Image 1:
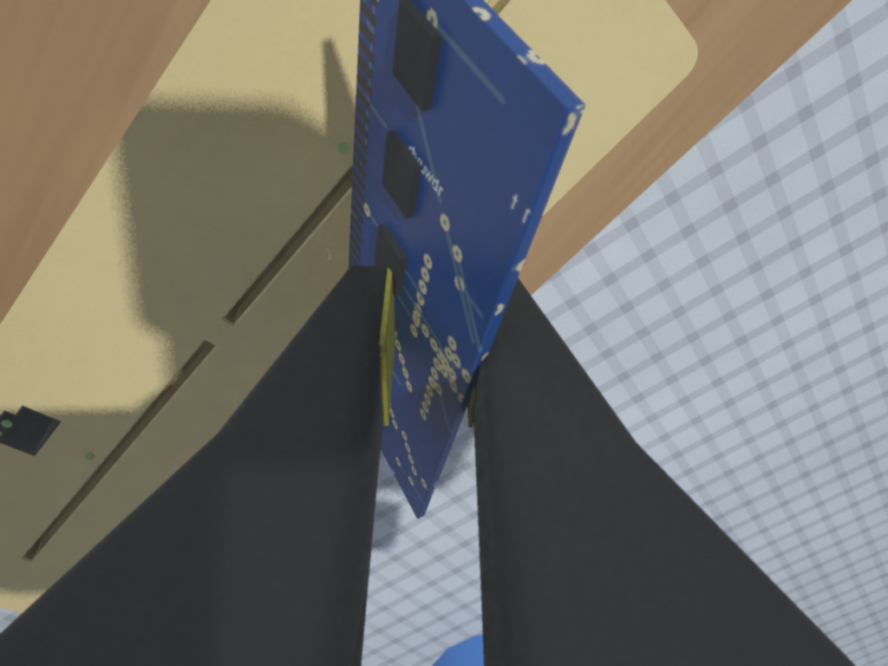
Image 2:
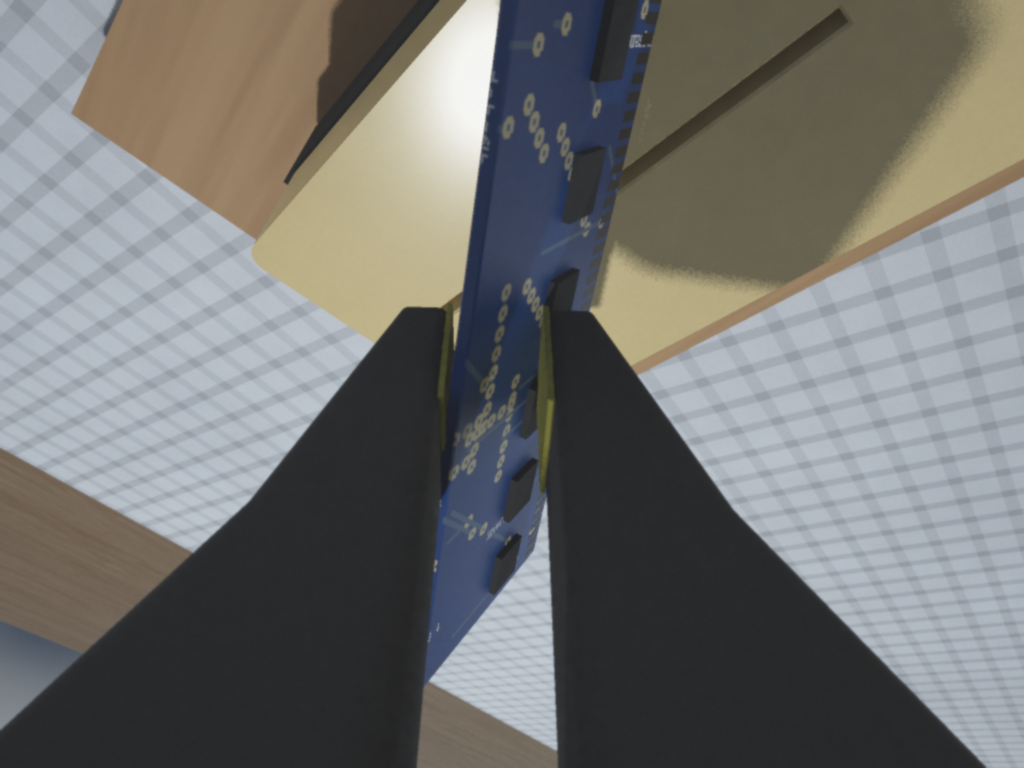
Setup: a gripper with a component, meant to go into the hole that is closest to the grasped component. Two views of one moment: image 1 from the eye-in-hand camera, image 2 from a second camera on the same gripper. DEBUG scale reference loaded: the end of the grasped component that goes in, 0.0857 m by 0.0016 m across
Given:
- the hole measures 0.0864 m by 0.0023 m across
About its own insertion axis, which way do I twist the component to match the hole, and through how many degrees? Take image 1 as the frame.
Clockwise, through 41 degrees.

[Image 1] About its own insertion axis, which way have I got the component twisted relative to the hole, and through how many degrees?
Counterclockwise, through 41 degrees.

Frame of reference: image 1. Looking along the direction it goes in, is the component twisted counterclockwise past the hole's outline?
Yes.

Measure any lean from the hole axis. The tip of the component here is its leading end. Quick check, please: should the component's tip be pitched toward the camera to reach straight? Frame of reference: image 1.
No

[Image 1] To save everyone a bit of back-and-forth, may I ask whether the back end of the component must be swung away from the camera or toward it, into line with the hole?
Toward

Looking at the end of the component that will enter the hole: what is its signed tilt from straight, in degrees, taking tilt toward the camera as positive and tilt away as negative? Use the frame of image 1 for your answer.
22°

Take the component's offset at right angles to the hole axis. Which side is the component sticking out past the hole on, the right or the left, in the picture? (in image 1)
left

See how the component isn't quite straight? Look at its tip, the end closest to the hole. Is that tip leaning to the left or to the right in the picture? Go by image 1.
Left
